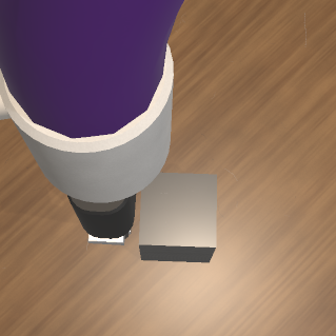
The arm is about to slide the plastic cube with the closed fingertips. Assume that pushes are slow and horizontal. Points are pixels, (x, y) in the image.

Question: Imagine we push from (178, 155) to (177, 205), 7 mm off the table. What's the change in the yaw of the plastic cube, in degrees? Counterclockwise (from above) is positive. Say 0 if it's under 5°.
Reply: 0
